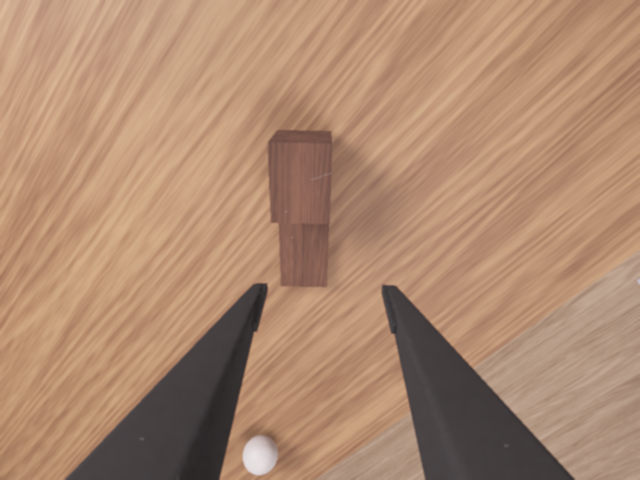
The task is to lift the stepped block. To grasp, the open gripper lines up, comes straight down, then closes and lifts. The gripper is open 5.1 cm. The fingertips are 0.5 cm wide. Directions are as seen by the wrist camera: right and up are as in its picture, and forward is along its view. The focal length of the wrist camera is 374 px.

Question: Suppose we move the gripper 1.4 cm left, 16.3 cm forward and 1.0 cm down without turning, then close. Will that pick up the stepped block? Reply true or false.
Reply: false

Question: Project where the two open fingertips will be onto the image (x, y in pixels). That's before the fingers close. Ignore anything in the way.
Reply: [277, 275] and [334, 275]
